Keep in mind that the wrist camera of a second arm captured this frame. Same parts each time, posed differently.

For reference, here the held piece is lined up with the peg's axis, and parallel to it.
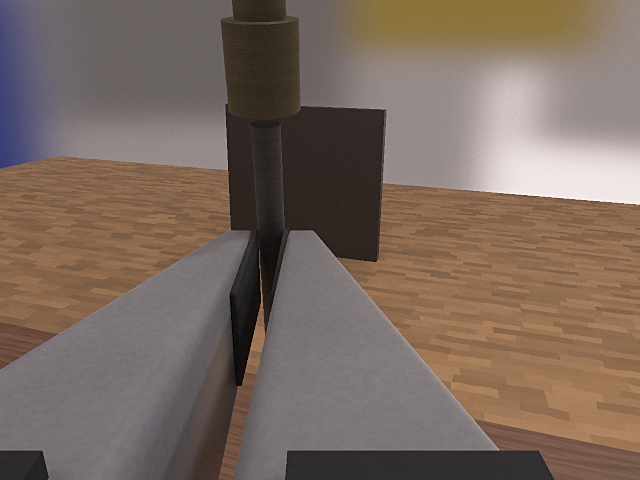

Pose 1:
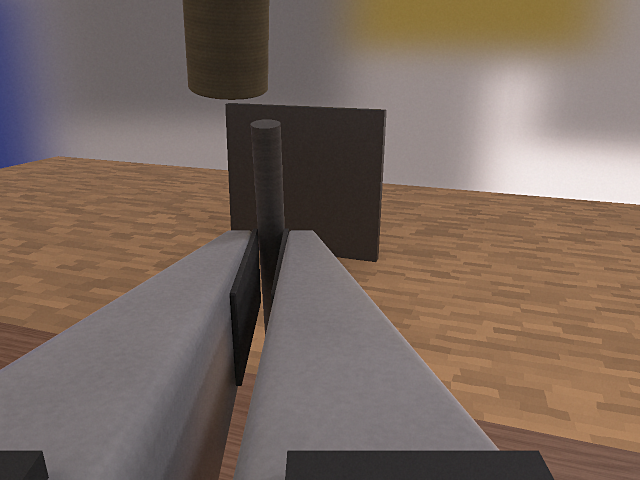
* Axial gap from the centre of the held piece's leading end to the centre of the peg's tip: 8.3 mm

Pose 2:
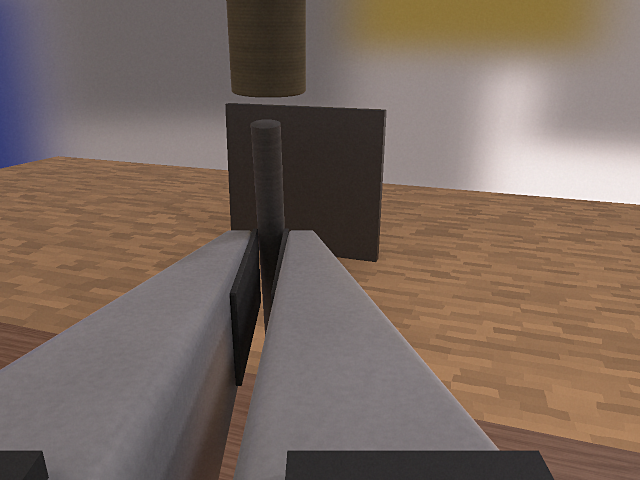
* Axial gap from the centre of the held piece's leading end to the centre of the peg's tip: 6.4 mm

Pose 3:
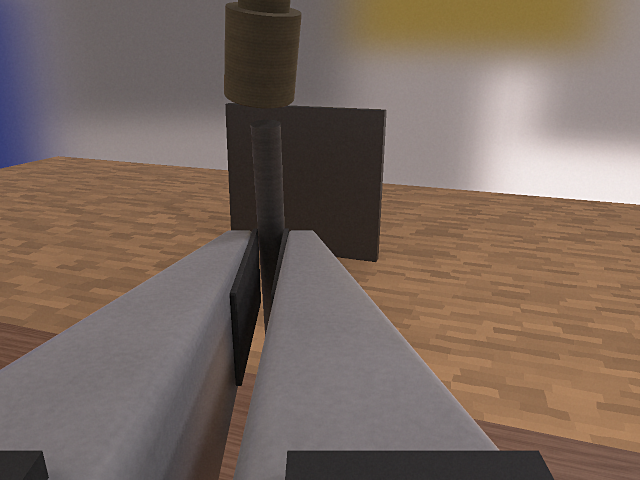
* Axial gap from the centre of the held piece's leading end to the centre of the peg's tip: 4.1 mm

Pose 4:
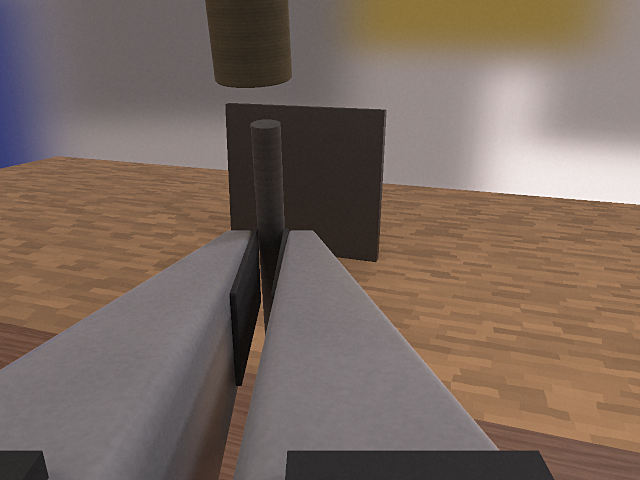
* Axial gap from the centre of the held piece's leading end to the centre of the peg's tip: 9.2 mm

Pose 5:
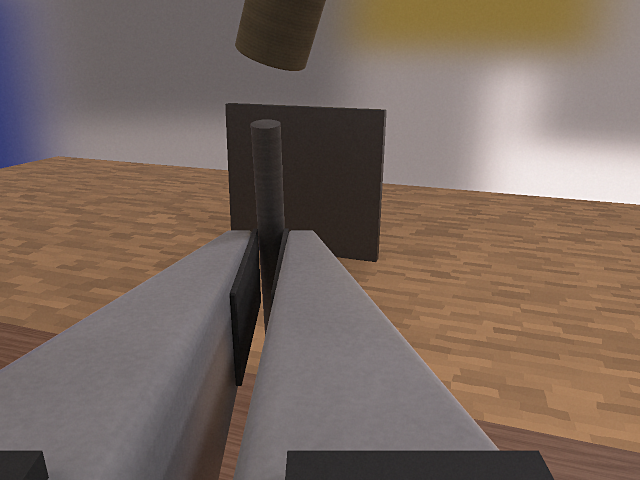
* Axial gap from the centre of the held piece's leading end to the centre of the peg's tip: 11.8 mm

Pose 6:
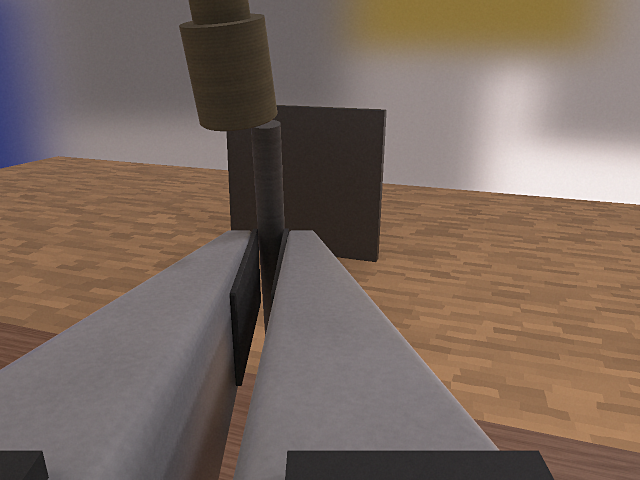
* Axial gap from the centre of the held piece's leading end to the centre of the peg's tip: 3.5 mm

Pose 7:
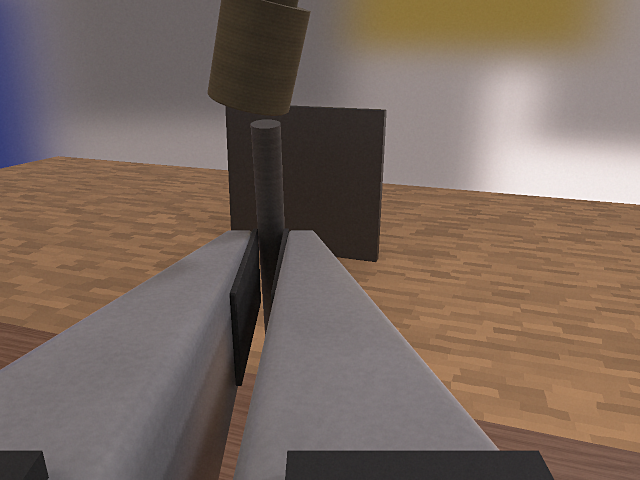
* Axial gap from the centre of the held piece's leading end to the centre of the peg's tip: 7.1 mm
